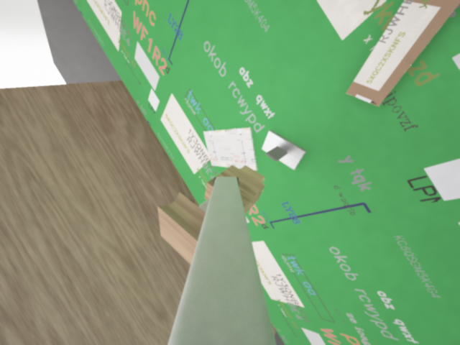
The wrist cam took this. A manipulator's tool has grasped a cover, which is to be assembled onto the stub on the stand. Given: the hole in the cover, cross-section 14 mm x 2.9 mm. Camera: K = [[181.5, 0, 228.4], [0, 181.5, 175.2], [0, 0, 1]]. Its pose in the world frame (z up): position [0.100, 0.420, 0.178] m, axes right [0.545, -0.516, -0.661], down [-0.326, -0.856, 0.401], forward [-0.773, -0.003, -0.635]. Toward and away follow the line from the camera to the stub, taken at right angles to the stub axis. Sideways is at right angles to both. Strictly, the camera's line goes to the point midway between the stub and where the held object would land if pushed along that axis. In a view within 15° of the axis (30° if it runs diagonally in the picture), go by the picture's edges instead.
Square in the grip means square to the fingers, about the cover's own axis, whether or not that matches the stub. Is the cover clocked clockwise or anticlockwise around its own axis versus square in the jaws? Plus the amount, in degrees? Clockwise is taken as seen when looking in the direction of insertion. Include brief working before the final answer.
Across its leading end, its midline runs from [243, 169] to [263, 181]
Square in the fingers, that would run from [243, 171] to [264, 179]
So it's rolled about 12° clockwise
Final answer: 12° clockwise
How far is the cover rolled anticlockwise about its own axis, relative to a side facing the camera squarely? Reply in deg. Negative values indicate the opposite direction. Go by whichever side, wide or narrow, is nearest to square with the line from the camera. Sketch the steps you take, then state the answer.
Across its leading end, its midline runs from [243, 169] to [263, 181]
Square to the camera, that would run from [245, 166] to [261, 184]
So it's rolled about 22° anticlockwise
Final answer: 22
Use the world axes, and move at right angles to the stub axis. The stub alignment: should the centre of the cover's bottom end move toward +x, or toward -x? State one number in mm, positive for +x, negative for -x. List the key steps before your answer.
Move toward the bottom of the picture ≈ -4.8 mm, along [0.08, -1.00, 0.00]
Move away from the viewer ≈ -10.0 mm, along [-1.00, -0.08, 0.00]
x: -4.8 × 0.08 + -10.0 × -1.0 = 9.6 mm
Final answer: 9.6
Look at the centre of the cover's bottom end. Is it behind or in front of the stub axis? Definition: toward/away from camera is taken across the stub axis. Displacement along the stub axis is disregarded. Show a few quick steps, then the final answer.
Leading end at [253, 175], stub at [271, 157]
Gap along the axis ≈ 25.0 mm
Pushed straight on, it lands at [267, 165]
Its miss has a component of 8.0 px away from the viewer
Scale that way ≈ 0.8 px/mm
Offset = 8.0 / 0.8 = 10.0 mm
Final answer: Behind
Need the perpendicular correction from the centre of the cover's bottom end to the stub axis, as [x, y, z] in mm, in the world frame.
[9.6, 5.6, 0.0]
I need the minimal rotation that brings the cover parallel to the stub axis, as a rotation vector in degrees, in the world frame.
[-4, -3, 0]
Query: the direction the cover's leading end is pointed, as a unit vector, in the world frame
[-0.05, 0.07, -1.00]
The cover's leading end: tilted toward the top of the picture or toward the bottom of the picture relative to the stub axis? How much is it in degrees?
4° up
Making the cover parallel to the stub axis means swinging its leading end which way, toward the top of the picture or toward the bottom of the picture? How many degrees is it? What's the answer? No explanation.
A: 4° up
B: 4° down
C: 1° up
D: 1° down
B
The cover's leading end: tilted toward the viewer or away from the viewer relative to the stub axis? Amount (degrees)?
3° away
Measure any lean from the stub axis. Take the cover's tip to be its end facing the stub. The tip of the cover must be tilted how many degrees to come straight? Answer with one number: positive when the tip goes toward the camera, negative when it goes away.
+3°
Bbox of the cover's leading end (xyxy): [242, 164, 265, 185]
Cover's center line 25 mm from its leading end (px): [238, 188]
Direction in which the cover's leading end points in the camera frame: [0.59, -0.44, 0.67]
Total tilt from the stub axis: 5°
